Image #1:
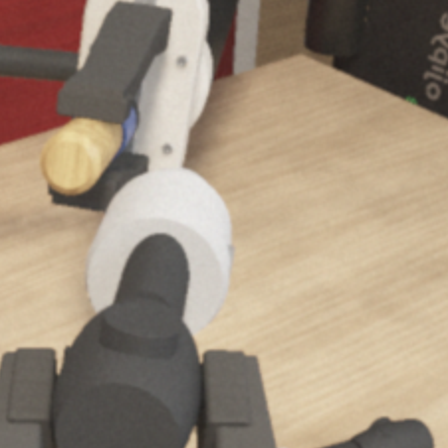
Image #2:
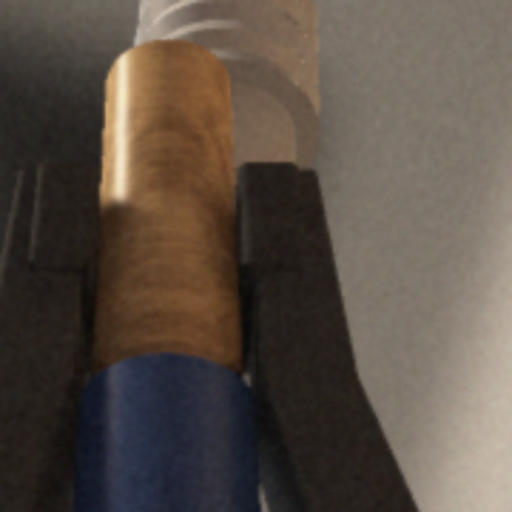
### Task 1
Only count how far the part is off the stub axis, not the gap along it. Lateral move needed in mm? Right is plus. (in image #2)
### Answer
-7 mm
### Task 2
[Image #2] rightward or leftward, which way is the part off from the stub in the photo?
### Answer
rightward
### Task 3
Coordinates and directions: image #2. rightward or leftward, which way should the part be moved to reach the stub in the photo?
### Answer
leftward
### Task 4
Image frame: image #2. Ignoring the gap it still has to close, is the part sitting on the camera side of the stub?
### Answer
No
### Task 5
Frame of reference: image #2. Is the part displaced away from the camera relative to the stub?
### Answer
Yes
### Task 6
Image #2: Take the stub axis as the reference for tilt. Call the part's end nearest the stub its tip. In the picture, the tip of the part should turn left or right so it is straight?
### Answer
right
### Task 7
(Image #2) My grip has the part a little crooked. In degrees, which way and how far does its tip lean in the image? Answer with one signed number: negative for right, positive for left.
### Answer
3°
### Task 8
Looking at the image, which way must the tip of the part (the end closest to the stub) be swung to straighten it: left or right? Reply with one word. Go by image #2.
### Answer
right
